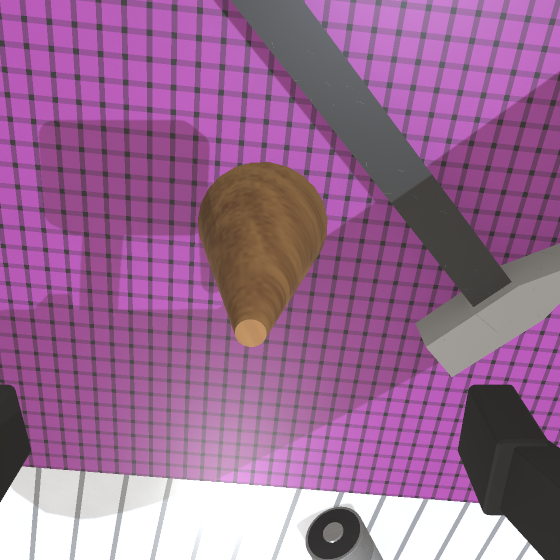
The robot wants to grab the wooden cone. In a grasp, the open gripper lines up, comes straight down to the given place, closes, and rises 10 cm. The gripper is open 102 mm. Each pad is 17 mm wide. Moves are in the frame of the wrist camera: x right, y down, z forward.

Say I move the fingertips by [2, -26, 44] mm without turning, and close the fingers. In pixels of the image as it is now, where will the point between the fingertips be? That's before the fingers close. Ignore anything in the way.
[257, 299]

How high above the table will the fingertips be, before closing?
66 mm

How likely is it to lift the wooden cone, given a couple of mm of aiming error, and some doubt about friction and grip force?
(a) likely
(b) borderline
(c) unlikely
a
